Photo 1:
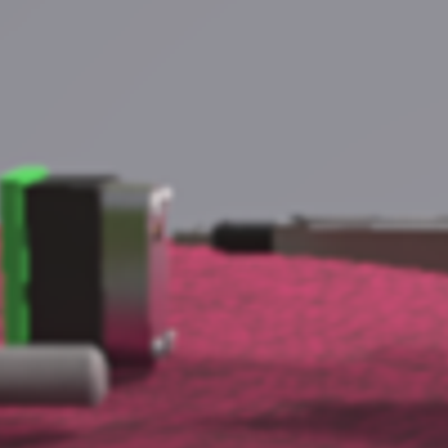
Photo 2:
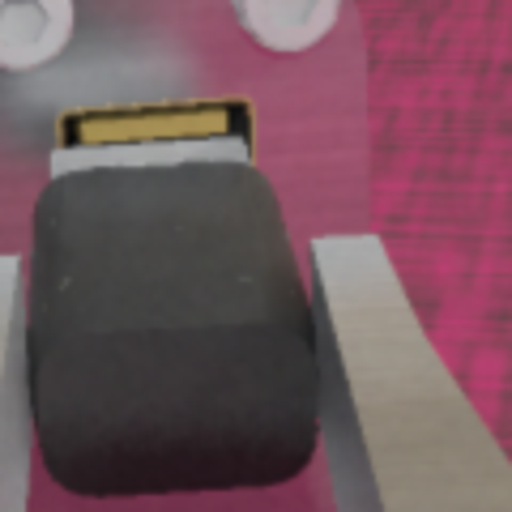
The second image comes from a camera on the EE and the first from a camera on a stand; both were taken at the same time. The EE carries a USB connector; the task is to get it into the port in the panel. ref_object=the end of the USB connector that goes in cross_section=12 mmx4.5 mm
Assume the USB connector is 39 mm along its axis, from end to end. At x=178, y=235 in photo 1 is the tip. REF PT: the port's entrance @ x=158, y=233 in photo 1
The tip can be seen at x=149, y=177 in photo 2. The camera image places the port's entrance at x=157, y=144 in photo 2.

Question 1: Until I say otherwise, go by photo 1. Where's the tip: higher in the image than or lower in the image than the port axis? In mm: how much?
0 mm

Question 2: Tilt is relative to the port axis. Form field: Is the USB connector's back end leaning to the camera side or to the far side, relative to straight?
The back end leans 8° to the camera side.

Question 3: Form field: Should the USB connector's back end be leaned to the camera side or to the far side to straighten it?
The back end should be leaned 8° to the far side.

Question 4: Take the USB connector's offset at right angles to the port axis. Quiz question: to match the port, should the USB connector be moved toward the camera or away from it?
Away from it

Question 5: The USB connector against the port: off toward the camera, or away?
toward the camera
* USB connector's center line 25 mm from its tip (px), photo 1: x=260, y=238
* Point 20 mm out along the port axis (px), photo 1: x=225, y=235
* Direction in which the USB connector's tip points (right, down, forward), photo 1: [-0.99, -0.05, 0.11]
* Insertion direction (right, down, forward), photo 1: [-1.00, -0.02, -0.02]
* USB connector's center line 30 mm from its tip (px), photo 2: x=169, y=344
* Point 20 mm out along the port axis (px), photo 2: x=217, y=236
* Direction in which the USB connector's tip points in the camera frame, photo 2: [-0.02, -0.17, 0.99]
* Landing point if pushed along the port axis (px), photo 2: x=133, y=150
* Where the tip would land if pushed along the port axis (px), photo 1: x=157, y=235
